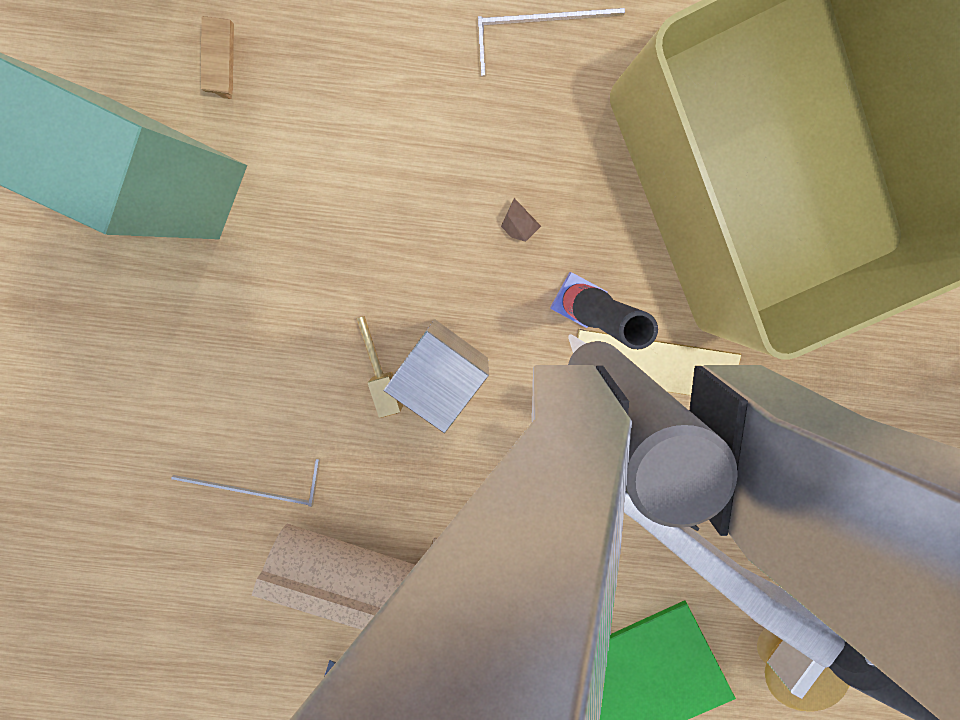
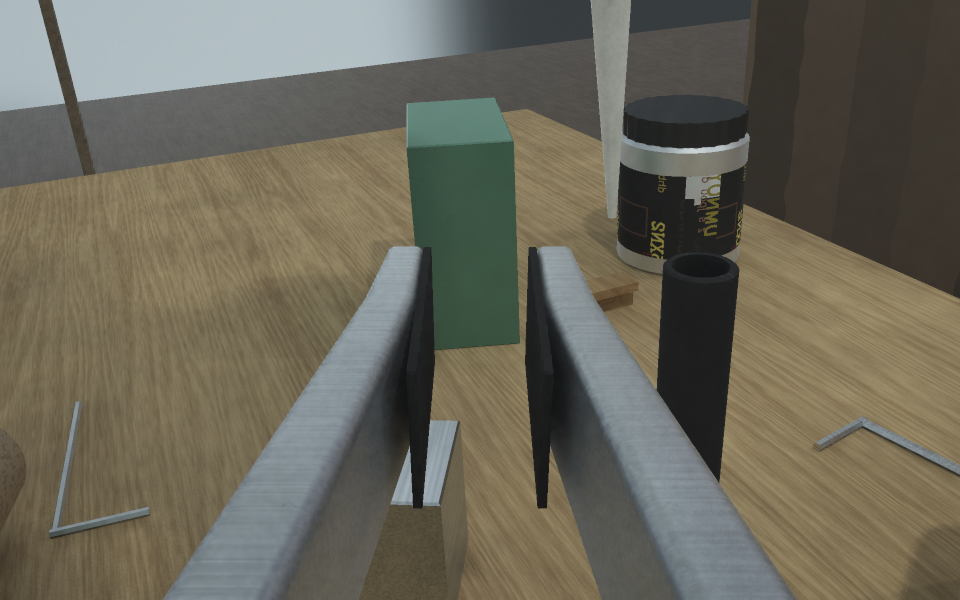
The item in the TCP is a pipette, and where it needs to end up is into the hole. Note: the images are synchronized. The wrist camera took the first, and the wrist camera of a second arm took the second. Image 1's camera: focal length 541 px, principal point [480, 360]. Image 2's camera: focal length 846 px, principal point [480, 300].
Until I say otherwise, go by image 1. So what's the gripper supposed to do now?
Tilt the pipette's back end 2° right, pivoting on its tip. Shift the pipette 23.8 mm right and 1.7 mm toward the top of the picture. Then push it straight in.
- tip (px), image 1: [570, 336]
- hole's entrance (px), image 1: [638, 330]
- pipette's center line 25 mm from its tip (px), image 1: [581, 350]
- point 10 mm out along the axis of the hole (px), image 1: [647, 335]
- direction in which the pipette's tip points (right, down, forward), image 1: [0.04, -0.20, 0.98]
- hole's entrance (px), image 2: [700, 265]
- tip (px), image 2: [612, 216]
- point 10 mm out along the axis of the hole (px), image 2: [704, 214]
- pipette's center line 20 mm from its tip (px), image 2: [611, 118]
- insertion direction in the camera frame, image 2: [0.05, 0.90, 0.44]
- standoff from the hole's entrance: 2.8 mm
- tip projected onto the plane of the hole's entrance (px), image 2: [611, 230]
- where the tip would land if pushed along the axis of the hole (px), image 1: [569, 335]
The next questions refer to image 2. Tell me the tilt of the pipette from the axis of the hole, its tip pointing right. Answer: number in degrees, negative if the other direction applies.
2
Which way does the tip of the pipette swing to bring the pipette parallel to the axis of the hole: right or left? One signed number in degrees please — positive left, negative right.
2
